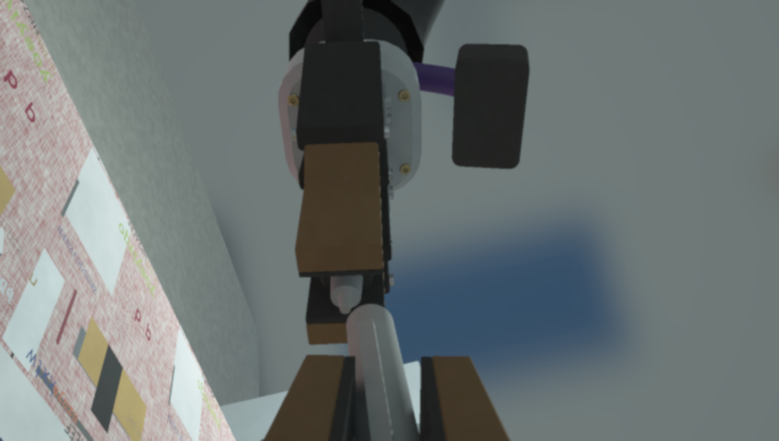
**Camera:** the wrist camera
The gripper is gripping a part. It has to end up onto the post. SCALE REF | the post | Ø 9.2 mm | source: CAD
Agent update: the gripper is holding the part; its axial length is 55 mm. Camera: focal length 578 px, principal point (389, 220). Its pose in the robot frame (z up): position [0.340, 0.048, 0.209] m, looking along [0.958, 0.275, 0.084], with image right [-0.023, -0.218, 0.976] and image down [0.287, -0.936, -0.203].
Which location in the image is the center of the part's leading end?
(369, 324)

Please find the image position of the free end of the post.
(345, 310)

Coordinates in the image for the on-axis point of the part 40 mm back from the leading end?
(386, 430)

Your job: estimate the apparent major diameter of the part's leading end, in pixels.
47 px

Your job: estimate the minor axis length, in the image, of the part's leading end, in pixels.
41 px

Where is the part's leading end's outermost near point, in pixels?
(370, 303)

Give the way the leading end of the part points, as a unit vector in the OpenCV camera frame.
[-0.11, -0.35, 0.93]

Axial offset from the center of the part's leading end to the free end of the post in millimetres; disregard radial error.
6.3 mm

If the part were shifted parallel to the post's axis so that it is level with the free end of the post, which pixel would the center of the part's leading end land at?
(369, 307)

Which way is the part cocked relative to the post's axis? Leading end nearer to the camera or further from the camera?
further

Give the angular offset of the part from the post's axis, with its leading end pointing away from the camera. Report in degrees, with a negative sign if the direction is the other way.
13.6

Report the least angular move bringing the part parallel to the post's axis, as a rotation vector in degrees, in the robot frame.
[4, -6, 13]

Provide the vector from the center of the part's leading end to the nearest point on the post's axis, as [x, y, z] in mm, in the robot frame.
[0.5, 0.9, -6.6]

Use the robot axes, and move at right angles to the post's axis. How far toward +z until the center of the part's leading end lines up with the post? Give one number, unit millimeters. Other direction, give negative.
-6.6

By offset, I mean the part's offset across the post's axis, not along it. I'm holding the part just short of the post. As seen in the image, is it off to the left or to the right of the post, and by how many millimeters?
To the right, 6.6 mm

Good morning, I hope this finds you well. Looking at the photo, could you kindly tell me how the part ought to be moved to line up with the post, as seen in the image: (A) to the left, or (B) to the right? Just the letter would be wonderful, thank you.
A

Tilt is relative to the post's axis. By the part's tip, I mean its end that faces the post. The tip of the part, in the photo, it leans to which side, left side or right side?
left

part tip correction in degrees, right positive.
4.0
